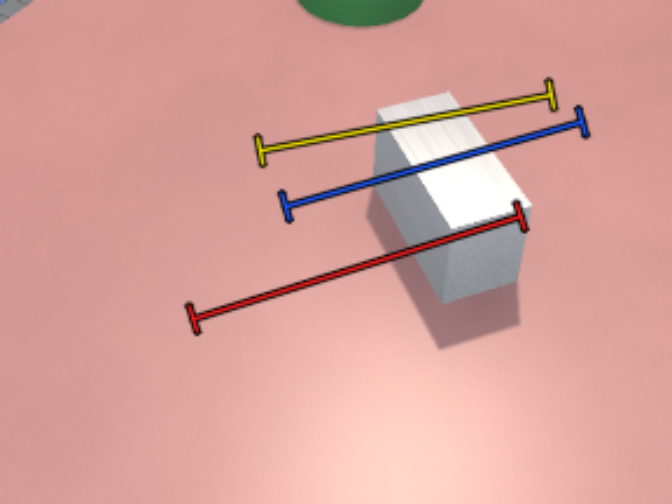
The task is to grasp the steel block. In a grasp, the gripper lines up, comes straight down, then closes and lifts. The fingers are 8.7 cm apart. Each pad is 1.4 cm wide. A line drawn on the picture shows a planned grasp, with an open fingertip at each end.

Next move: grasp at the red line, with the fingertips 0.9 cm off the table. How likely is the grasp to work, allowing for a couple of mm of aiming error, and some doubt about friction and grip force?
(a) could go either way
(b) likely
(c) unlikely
b
